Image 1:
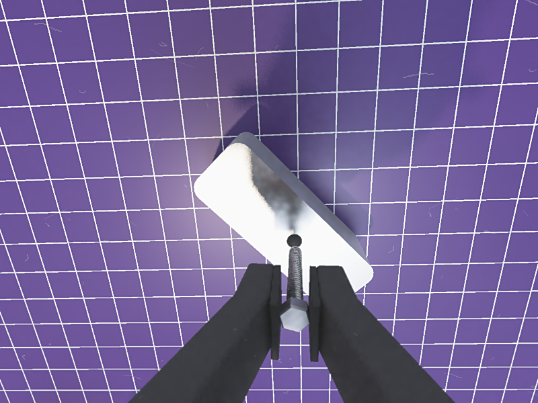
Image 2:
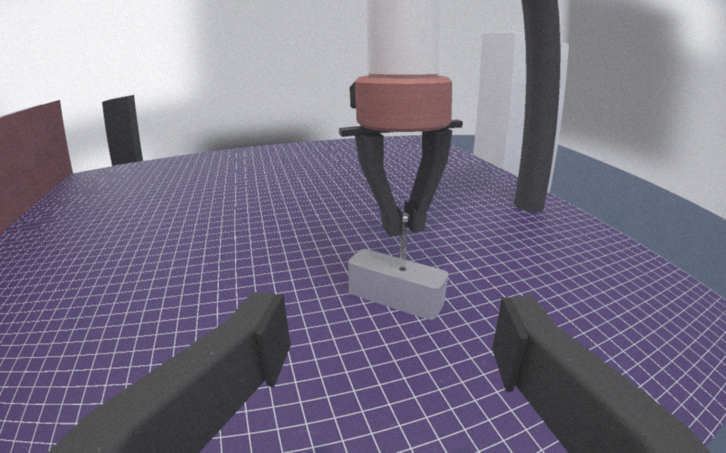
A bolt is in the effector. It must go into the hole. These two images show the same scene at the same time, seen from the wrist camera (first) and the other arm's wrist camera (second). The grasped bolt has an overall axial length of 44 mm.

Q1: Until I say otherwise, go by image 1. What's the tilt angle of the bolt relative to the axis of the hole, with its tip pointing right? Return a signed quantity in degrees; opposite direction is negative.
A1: 3
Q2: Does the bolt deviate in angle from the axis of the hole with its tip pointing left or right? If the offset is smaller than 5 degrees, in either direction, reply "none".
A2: none
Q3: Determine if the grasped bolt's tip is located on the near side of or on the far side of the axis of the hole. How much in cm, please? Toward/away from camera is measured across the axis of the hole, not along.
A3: 0.0 cm
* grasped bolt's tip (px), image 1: (295, 251)
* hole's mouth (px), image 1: (294, 241)
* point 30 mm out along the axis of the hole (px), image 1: (297, 275)
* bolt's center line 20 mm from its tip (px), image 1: (295, 276)
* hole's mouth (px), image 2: (402, 269)
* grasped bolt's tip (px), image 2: (403, 258)
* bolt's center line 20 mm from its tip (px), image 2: (403, 239)
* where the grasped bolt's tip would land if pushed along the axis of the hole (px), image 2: (402, 268)
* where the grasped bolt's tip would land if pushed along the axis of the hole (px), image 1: (294, 240)
